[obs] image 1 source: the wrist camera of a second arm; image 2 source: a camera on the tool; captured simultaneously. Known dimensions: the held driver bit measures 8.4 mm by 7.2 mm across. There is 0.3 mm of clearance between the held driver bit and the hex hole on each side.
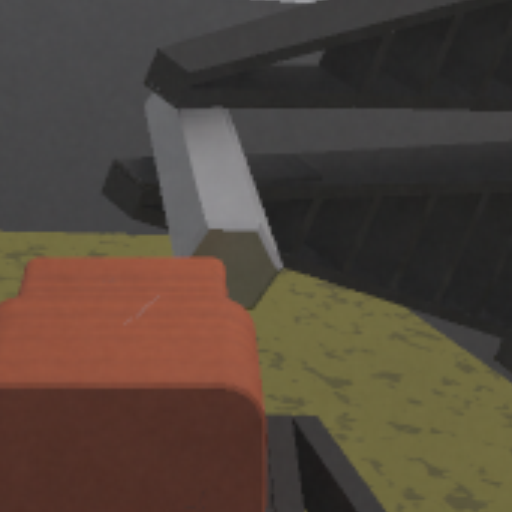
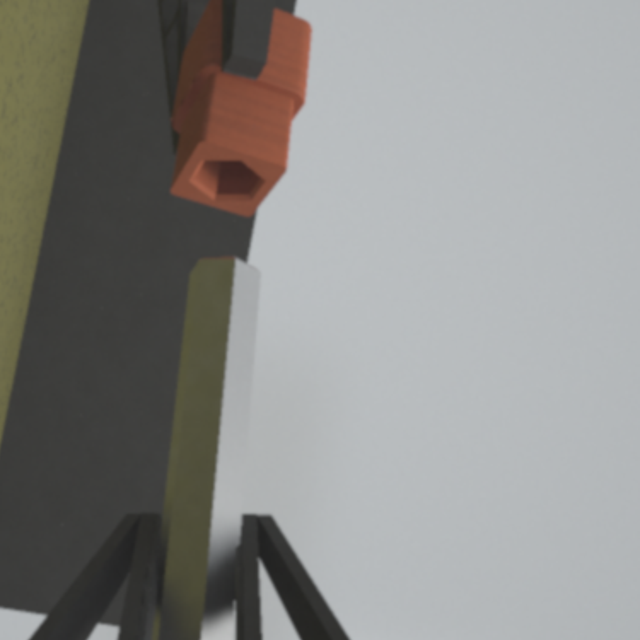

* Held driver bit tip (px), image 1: [230, 268]
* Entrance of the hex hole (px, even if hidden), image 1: [125, 343]
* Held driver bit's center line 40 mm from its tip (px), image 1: [187, 111]
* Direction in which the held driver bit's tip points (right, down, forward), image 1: [0.08, 0.23, -0.97]
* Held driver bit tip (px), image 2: [225, 269]
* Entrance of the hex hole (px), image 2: [227, 181]
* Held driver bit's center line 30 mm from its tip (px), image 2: [199, 538]
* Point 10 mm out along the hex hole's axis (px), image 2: [218, 246]
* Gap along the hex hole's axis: 17 mm
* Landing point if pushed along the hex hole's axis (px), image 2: [241, 148]
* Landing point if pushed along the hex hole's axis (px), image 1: [237, 355]
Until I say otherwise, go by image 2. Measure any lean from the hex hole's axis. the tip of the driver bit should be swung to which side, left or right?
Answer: right
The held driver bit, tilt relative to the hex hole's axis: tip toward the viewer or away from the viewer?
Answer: Toward
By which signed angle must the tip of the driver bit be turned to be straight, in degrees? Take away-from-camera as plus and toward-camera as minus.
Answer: +5.1°
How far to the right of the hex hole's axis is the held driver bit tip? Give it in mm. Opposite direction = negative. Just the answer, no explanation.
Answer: 1
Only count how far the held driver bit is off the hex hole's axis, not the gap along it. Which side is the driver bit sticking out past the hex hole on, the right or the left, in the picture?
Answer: right
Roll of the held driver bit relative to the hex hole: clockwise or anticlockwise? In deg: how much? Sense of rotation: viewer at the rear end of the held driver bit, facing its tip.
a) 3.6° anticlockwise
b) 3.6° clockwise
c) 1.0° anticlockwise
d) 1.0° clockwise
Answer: a
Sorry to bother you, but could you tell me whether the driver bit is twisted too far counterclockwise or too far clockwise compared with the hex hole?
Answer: Counterclockwise
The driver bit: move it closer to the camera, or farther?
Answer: Farther
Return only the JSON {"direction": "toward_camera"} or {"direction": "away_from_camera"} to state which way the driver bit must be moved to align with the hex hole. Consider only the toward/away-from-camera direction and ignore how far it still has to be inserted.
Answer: {"direction": "away_from_camera"}
